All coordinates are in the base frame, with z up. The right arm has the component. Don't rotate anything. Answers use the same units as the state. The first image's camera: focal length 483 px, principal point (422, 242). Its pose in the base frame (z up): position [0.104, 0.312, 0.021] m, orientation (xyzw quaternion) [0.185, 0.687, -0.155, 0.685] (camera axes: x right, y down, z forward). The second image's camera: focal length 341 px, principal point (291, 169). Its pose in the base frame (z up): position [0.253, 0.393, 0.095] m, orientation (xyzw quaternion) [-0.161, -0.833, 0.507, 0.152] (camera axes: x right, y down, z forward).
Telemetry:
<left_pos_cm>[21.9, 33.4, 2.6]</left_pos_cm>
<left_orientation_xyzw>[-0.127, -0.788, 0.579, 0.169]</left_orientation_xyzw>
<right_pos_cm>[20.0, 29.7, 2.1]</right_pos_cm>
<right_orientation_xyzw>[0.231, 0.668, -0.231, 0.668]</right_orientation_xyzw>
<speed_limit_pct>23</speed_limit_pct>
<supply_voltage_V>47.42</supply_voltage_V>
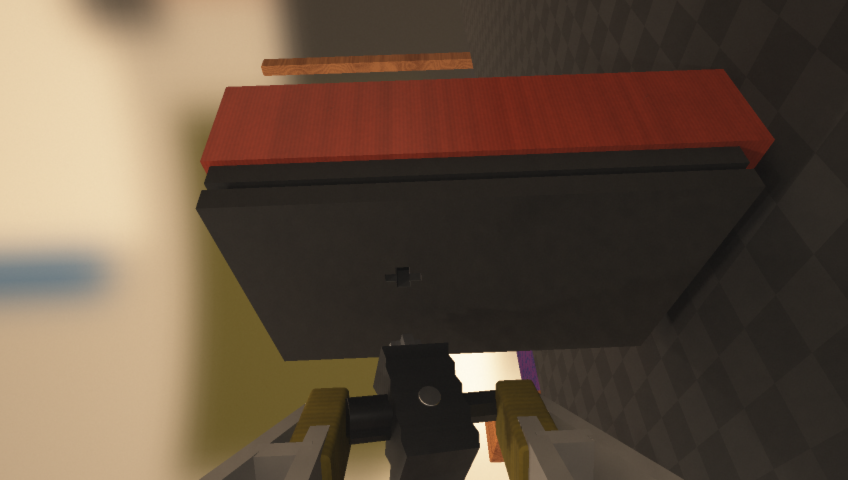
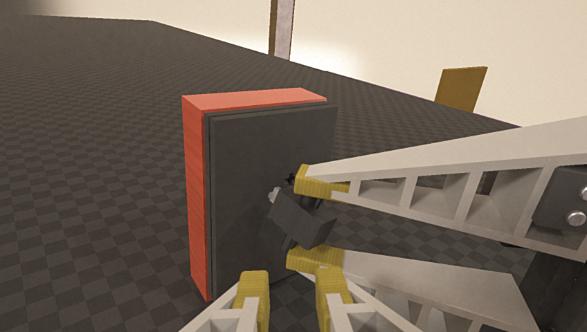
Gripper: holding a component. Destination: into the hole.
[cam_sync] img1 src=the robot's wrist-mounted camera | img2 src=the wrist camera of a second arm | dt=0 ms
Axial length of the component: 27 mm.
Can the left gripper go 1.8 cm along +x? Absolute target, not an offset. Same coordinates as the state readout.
[23.7, 33.4, 2.6]

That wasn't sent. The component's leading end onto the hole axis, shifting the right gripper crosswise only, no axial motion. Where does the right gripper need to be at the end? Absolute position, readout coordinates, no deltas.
[18.6, 29.5, 2.1]
